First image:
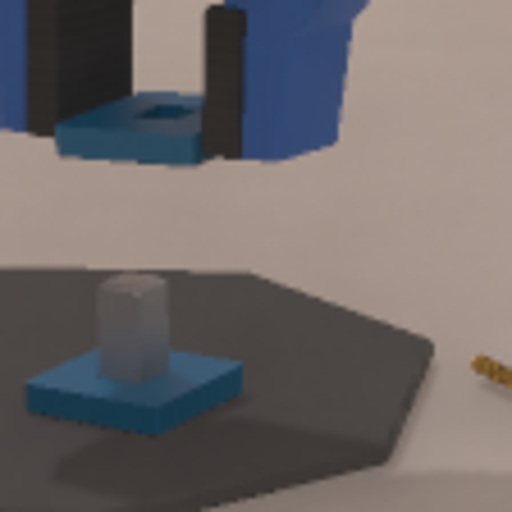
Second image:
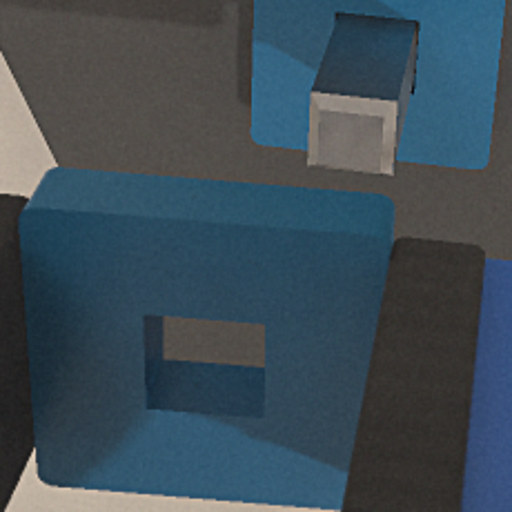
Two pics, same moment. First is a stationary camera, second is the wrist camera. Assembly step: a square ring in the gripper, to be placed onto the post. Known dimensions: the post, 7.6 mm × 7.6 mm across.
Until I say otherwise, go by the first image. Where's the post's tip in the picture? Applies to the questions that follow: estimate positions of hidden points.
(131, 278)

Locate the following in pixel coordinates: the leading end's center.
(168, 143)

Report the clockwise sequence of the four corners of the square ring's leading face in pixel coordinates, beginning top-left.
(53, 157), (145, 120), (283, 130), (193, 168)

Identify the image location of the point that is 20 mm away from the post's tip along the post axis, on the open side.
(128, 147)

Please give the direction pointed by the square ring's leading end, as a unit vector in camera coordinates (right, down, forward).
[0.10, 0.93, 0.37]

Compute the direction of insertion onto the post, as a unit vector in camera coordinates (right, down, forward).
[0.07, 0.92, 0.39]

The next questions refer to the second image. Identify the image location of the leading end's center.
(220, 318)

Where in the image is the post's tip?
(350, 140)

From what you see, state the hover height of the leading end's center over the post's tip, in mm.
20.7 mm

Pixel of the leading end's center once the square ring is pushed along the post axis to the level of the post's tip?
(282, 150)

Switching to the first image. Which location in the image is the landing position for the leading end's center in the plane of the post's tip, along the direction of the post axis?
(171, 280)

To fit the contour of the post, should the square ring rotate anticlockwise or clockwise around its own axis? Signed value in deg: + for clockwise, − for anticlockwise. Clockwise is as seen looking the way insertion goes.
+0.7

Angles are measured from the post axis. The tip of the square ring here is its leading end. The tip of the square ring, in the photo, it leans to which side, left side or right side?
right

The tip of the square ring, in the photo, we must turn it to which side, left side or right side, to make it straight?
left

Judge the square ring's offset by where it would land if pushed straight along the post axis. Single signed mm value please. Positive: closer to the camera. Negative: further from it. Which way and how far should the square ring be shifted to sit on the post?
-1.9

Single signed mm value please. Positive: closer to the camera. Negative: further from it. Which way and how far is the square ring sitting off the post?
1.9
